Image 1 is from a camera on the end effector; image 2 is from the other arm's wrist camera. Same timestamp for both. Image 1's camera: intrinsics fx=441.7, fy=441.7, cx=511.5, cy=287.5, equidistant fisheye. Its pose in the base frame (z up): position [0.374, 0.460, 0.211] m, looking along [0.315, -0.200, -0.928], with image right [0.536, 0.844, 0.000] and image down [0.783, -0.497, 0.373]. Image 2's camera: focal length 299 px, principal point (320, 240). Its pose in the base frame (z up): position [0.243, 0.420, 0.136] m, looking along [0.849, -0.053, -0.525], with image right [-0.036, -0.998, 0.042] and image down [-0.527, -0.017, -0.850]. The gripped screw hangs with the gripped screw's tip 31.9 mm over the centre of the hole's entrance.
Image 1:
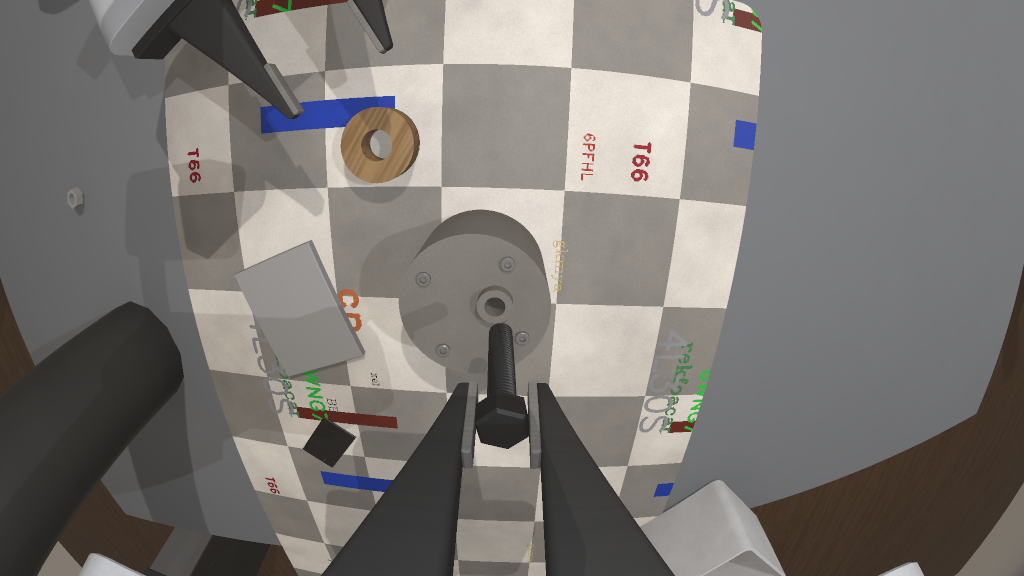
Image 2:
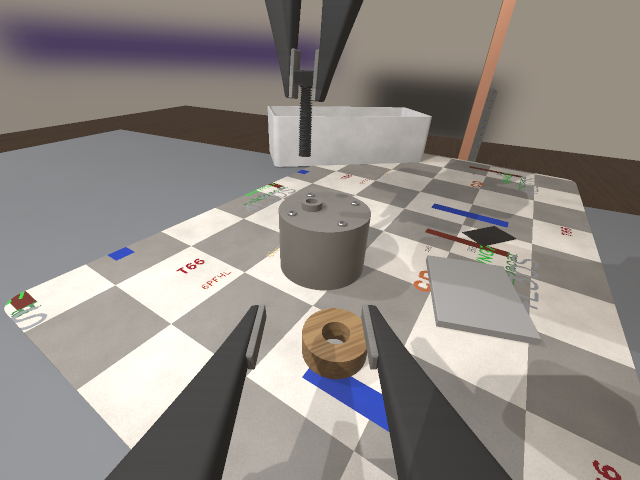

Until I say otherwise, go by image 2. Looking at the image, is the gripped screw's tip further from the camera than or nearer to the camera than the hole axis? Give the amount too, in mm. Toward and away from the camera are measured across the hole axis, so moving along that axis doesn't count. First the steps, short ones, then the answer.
Image 2: tip at (304, 155), hole at (312, 201)
Image 1: tip at (500, 332), hole at (494, 307)
Let g be the gap along the axis, d the offset away from image 2's camera, and s the offset to the right in image 2
s ≈ -5.4 mm
In image 2 it looks 27.9 mm out along the axis: 0.91 g + 0.41 d + 0.01 s = 27.9
In image 1 it looks 2.6 mm across the axis (right is positive): 0.6 d - 0.8 s = 2.6
Solving: g = 32.0 mm, d = -2.9 mm
Answer: nearer, 2.9 mm
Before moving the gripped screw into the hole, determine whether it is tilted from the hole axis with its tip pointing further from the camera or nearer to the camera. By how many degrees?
nearer, 4°
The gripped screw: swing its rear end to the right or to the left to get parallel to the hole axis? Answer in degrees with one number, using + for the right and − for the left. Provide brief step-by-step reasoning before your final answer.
Tip at (304, 155)
30 mm back along its center line: (306, 103)
If it were straight, that would be at (305, 103)
The difference has a component of 0.4 px to the right
At about 1.74 px/mm, that's 0.4 / 1.74 = 0.2 mm
Its rear end leans asin(0.2 / 30) = 0° that way
Answer: 0
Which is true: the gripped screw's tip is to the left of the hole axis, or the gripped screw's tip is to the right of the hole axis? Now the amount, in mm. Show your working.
Tip at (304, 155), hole at (312, 201)
Gap along the axis ≈ 31.9 mm
Pushed straight in, it lands at (304, 202)
Its miss has a component of 8.0 px to the left
Scale that way ≈ 1.46 px/mm
Offset = 8.0 / 1.46 = 5.5 mm
Answer: left, 5.5 mm
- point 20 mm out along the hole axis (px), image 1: (492, 330)
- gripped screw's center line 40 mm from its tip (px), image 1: (502, 414)
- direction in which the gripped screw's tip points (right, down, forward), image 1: [-0.03, -0.43, 0.90]
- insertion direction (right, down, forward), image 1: [0.00, -0.37, 0.93]
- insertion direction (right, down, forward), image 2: [-0.04, 0.85, 0.53]
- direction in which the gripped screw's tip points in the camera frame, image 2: [-0.05, 0.88, 0.46]
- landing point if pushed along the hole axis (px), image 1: (502, 294)
